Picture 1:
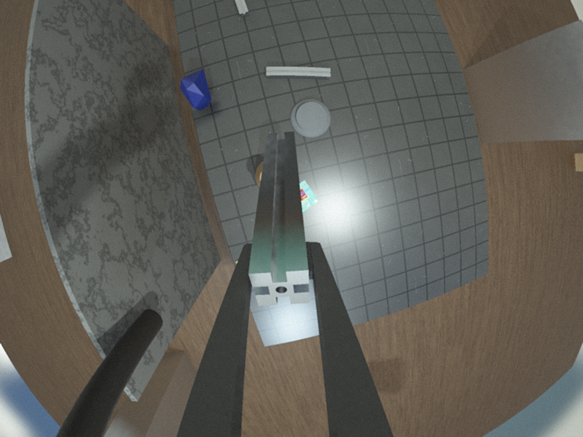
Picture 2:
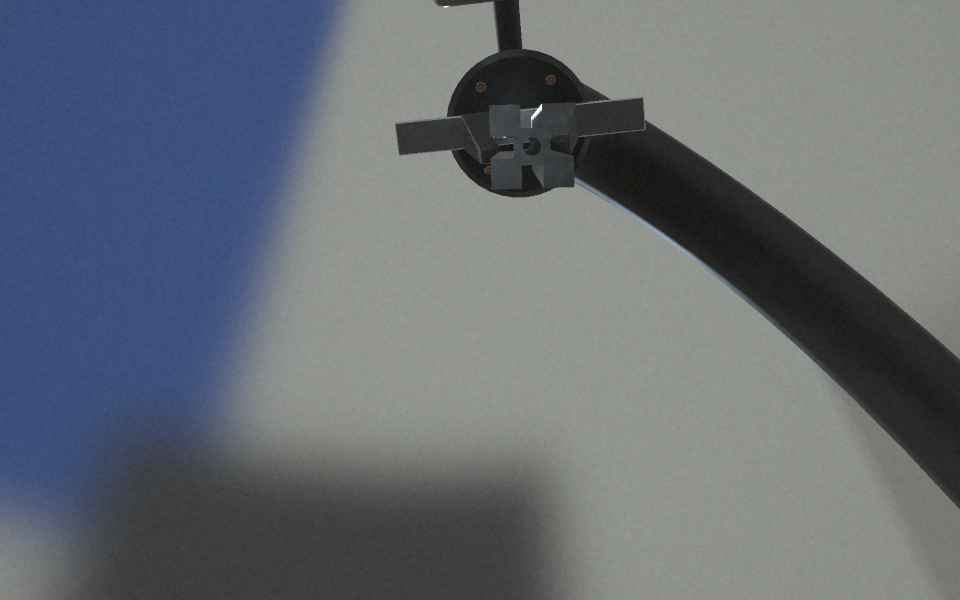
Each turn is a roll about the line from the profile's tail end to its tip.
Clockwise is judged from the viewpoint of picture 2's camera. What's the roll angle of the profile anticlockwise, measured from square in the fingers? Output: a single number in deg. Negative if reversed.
-4.0
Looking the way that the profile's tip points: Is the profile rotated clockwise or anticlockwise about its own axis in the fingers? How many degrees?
4.0 degrees anticlockwise
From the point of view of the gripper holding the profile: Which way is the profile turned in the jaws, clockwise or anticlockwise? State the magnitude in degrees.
4.0 degrees anticlockwise
